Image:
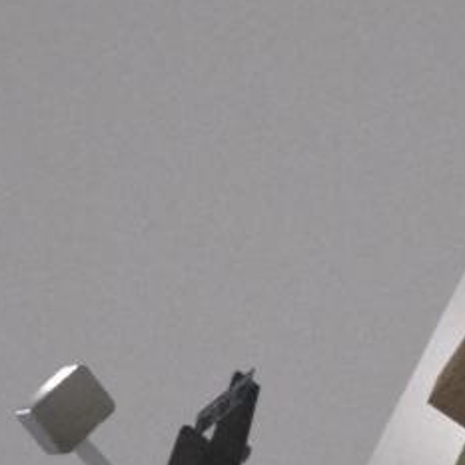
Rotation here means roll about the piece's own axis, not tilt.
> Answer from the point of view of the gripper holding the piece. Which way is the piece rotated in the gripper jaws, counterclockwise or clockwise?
Counterclockwise

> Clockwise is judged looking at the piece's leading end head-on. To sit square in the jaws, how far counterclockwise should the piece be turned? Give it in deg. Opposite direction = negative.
7

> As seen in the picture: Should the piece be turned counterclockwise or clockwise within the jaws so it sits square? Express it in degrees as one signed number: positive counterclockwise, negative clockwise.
7

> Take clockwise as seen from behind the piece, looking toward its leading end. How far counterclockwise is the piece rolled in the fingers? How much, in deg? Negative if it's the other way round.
7
